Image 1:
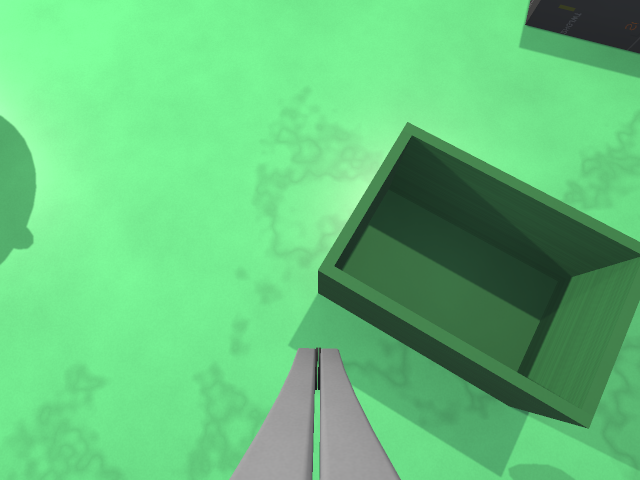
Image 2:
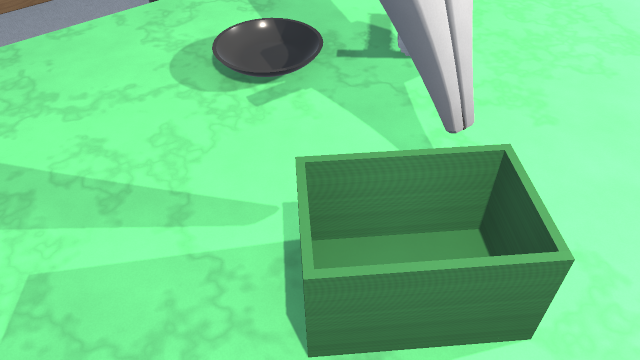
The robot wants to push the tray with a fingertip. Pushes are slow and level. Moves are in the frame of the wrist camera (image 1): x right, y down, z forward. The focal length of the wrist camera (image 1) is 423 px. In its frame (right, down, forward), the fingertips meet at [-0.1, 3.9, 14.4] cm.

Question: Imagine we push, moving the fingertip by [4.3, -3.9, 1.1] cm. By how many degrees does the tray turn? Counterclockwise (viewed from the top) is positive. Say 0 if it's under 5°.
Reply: -21

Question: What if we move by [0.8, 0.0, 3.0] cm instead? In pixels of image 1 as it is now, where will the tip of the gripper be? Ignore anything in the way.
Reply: [336, 334]

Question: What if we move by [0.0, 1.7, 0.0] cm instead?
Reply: [318, 404]

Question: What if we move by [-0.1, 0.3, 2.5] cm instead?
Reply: [317, 346]
